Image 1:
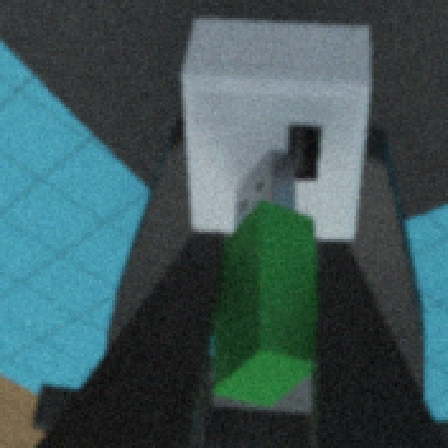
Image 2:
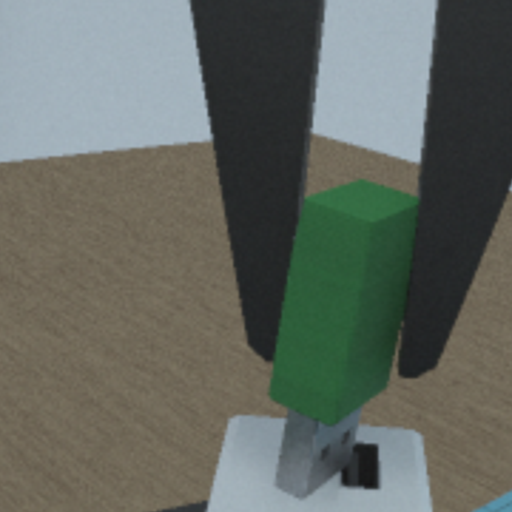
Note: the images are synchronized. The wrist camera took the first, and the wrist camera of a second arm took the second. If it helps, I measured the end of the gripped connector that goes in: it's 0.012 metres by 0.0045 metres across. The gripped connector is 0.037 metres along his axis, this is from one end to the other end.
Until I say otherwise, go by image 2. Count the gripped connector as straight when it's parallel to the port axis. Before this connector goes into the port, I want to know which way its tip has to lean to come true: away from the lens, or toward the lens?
Toward the lens
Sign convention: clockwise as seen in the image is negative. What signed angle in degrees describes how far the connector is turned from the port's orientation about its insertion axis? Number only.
-29
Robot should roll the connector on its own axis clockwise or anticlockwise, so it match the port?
anticlockwise
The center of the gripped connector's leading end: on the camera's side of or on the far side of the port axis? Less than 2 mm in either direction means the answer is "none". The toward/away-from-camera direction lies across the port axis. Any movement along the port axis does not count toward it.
Camera's side
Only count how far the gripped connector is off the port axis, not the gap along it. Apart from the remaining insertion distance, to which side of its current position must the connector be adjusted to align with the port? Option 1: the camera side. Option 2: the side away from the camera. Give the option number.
2
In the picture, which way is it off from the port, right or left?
left
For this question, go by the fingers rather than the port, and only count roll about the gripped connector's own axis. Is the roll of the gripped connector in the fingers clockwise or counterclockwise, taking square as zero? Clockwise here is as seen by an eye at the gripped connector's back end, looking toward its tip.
Clockwise
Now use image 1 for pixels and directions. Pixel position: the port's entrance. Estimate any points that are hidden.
(304, 154)
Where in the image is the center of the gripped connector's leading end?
(264, 173)
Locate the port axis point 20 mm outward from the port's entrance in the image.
(297, 252)
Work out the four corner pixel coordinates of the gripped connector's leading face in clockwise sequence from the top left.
(270, 146), (295, 156), (258, 199), (234, 190)
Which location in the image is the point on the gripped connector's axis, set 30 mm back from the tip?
(265, 334)
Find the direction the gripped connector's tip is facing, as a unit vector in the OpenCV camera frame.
[0.01, -0.62, 0.78]
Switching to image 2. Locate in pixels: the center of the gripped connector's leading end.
(312, 475)
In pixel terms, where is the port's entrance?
(360, 464)
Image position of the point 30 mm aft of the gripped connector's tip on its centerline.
(355, 258)
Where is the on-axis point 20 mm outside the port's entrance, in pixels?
(376, 324)
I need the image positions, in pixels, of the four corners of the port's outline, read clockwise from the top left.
(342, 441), (378, 444), (380, 490), (341, 487)
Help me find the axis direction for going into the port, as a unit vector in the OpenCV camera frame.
[-0.08, 0.94, 0.32]
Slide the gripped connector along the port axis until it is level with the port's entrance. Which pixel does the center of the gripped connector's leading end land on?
(312, 477)
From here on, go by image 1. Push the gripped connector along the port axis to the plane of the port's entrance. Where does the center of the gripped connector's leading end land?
(264, 172)
